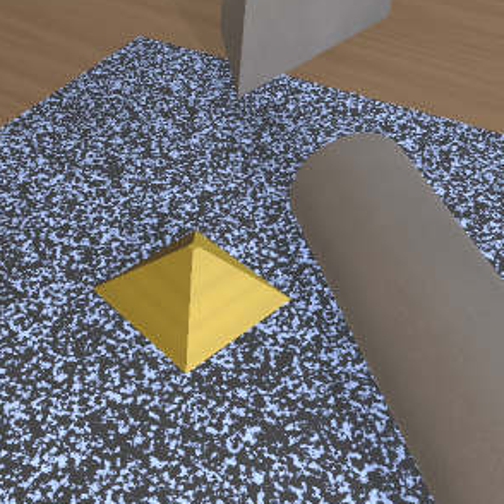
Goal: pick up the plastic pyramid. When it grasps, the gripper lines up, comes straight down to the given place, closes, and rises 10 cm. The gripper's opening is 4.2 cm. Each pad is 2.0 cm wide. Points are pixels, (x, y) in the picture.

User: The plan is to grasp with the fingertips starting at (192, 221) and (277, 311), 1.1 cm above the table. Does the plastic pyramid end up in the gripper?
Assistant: No.
